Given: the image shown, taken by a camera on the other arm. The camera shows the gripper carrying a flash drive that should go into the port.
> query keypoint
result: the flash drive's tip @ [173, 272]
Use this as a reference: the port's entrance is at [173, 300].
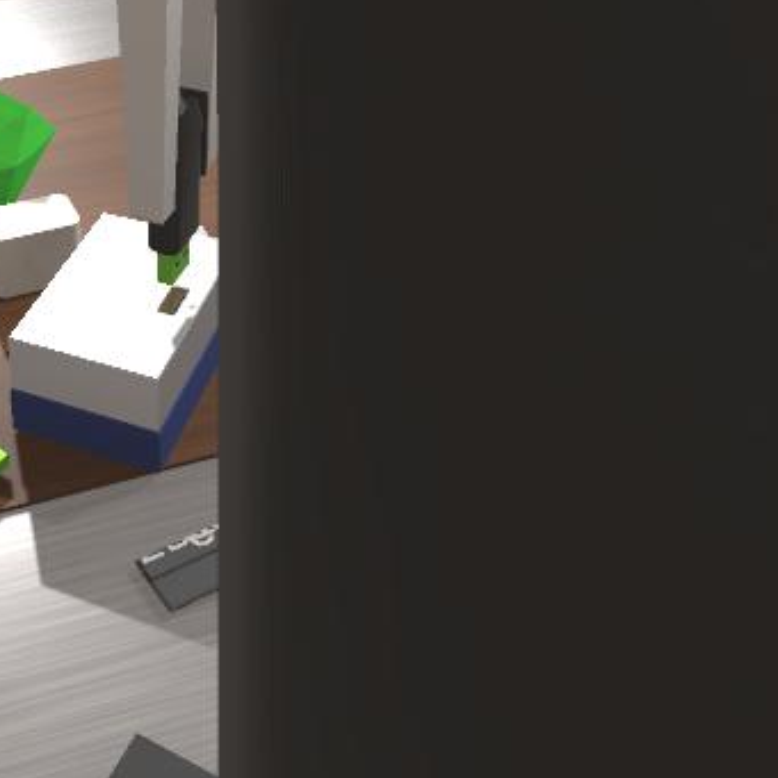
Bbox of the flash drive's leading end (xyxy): [157, 259, 189, 287]
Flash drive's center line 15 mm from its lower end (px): [174, 228]
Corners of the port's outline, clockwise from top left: [172, 285], [190, 289], [173, 316], [156, 311]
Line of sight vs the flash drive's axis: 52.8 degrees
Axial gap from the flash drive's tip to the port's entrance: 9.2 mm
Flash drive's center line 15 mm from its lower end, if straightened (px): [174, 228]
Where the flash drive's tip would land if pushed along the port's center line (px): [173, 298]
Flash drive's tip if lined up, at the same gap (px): [173, 274]
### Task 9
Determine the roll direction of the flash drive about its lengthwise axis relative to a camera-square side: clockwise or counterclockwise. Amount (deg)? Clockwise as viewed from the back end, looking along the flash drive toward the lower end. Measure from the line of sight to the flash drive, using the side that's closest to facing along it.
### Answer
Clockwise, 24.0 degrees
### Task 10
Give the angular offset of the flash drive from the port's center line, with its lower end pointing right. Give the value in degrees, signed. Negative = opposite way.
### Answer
0.0
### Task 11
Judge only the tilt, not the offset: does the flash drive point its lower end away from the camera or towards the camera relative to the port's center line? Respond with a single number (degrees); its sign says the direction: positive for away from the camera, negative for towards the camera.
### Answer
0.0
